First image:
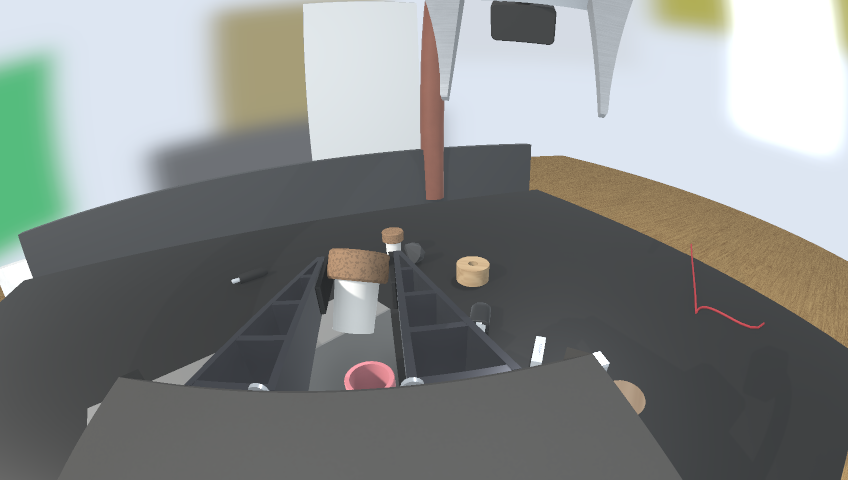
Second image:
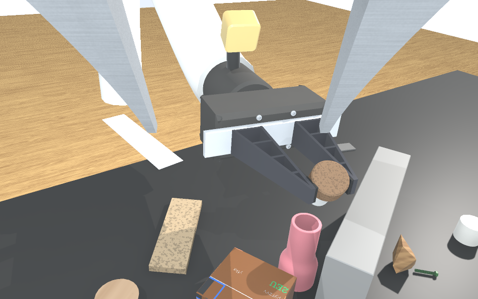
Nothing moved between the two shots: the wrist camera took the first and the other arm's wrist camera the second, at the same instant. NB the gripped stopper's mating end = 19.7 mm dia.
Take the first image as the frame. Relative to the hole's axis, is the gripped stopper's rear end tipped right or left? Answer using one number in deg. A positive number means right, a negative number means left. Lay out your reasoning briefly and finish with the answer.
Leading end at [353, 330]
30 mm back along its center line: [358, 263]
If it were straight, that would be at [342, 271]
The difference has a component of 17.5 px right
At about 2.35 px/mm, that's 17.5 / 2.35 = 7.4 mm
Its rear end leans asin(7.4 / 30) = 14° that way, so its leading end points left
So: 14
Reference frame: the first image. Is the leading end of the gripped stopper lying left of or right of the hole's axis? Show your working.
Leading end at [353, 330], hole at [369, 377]
Gap along the axis ≈ 29.3 mm
Pushed straight in, it lands at [362, 375]
Its miss has a component of 5.9 px left
Scale that way ≈ 2.01 px/mm
Offset = 5.9 / 2.01 = 2.9 mm
So: Left
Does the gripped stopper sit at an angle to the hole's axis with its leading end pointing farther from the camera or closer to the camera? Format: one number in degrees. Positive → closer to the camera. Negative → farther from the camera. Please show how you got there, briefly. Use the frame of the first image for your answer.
If it were straight, the gripped stopper would be seen about 52° from end-on
It's seen about 81° from end-on
Its rear end leans 81 - 52 = 29° farther from the camera, so its leading end points closer to the camera
So: 29
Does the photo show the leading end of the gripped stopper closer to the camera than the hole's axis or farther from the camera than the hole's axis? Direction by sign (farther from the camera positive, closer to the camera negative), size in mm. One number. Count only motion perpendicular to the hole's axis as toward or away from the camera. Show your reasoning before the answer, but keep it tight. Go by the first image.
The first image: leading end at [353, 330], hole at [369, 377]
The second image: leading end at [317, 194], hole at [306, 222]
Let g be the gap along the axis, d the offset away from the first image's camera, and s the offset to the right in the first image
s ≈ -3.0 mm
In the first image it looks 22.1 mm out along the axis: 0.69 g + 0.72 d + 0.01 s = 22.1
In the second image it looks 22.8 mm out along the axis: 0.77 g - 0.43 d - 0.48 s = 22.8
Solving: g = 29.3 mm, d = 2.7 mm
So: 2.7
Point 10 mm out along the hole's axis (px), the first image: [366, 363]
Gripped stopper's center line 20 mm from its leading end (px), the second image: [324, 185]
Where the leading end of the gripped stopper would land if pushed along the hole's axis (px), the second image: [311, 223]
